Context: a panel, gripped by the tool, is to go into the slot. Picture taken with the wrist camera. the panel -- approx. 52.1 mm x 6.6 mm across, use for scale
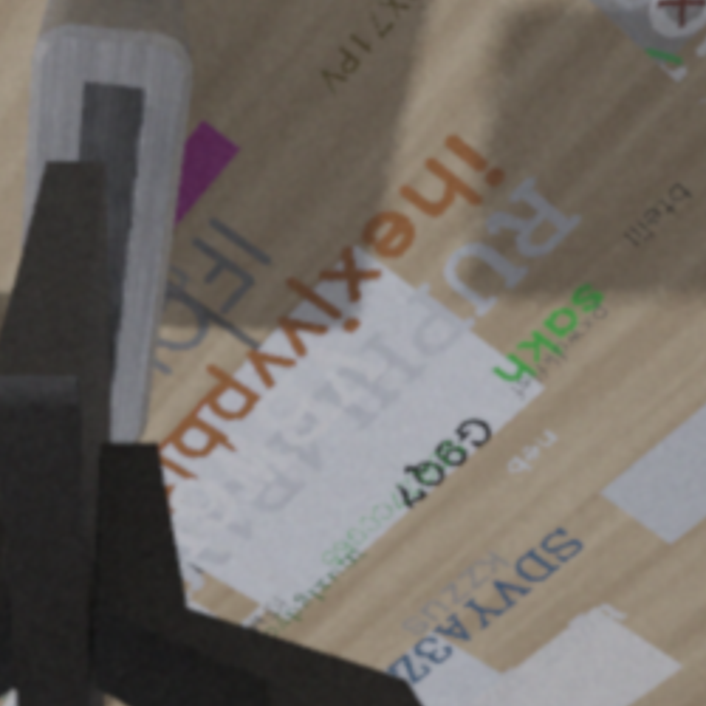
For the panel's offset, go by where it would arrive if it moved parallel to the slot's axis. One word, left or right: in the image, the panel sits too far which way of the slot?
left
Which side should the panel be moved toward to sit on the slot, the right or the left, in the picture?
right
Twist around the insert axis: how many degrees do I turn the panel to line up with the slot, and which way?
6°, clockwise
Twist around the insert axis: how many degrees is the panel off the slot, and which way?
6°, counterclockwise
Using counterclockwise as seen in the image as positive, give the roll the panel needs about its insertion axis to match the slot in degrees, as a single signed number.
-6
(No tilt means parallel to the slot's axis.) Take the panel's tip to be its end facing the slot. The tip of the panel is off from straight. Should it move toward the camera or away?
toward
